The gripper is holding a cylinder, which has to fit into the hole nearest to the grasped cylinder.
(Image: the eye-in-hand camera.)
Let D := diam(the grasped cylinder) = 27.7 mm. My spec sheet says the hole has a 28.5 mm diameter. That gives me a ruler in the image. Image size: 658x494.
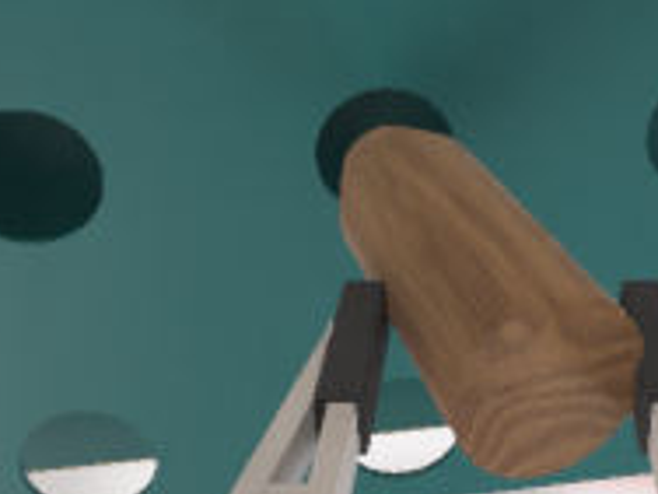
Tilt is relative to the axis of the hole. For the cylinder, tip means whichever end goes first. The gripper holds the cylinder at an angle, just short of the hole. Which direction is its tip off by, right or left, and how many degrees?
Left, 13 degrees

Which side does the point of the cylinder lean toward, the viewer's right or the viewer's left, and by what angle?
The viewer's left, 13°

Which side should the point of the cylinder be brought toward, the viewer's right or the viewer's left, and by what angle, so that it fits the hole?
The viewer's right, 13°
